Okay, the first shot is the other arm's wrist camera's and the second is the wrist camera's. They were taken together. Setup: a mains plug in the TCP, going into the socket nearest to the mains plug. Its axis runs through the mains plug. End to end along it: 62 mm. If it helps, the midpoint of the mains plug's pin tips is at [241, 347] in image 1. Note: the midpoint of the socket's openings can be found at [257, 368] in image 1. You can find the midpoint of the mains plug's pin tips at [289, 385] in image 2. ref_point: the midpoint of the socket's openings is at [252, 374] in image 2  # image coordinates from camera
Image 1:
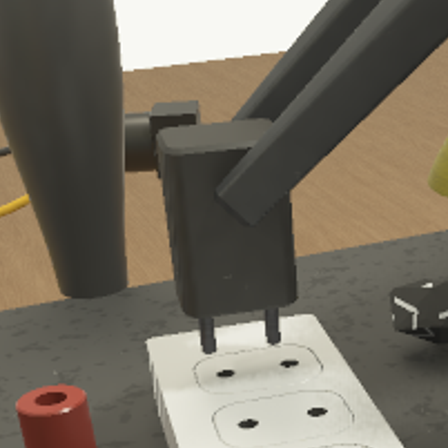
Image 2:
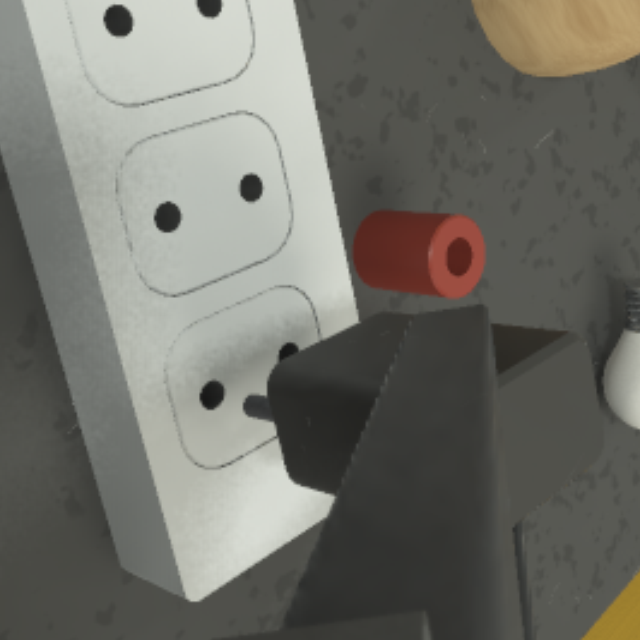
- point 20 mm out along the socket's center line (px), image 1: [250, 304]
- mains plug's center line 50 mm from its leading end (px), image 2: [483, 422]
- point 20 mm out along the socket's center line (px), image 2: [320, 390]
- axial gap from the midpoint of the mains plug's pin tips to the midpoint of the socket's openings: 6 mm
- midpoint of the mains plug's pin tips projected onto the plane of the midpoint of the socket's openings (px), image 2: [269, 380]
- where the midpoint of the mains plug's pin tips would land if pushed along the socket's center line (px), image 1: [244, 367]
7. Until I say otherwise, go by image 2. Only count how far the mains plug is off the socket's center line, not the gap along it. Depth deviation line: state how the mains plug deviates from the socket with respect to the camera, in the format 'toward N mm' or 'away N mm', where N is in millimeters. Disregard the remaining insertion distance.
away 4 mm
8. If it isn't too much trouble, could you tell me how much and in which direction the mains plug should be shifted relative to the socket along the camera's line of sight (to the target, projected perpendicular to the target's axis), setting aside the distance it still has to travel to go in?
4 mm toward the camera
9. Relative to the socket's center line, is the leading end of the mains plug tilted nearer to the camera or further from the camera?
further
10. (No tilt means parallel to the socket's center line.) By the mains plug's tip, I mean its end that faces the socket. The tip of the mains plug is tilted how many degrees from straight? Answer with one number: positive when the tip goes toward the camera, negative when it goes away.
-2°
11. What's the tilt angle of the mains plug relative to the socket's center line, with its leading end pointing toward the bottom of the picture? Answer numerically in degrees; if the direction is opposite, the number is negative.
+1
